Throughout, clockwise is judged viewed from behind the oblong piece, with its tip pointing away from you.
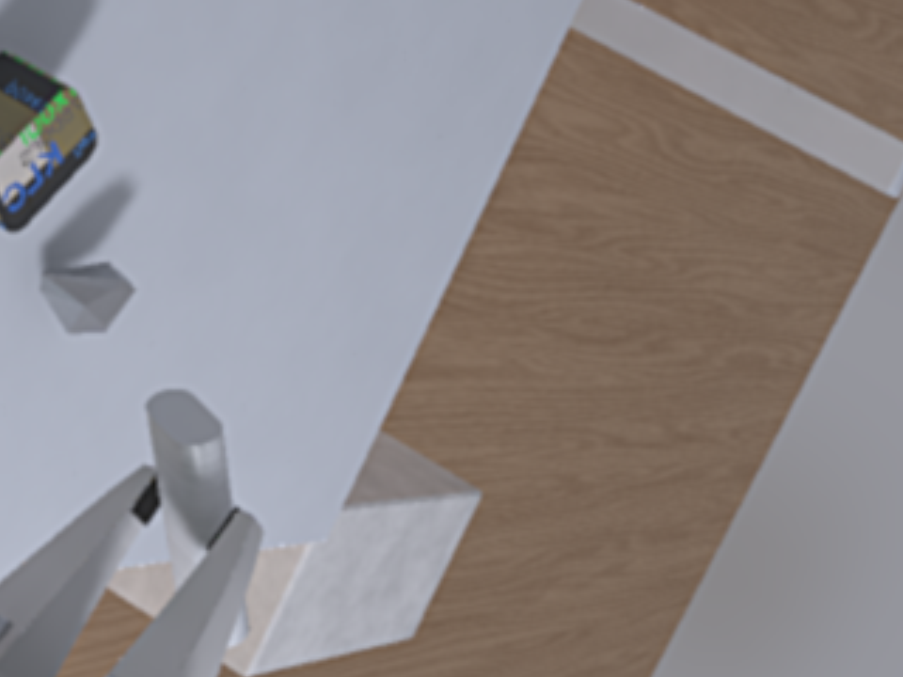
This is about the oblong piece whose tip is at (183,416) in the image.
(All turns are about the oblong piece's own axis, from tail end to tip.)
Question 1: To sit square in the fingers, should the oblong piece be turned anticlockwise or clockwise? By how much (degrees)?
Clockwise, 18.4 deg
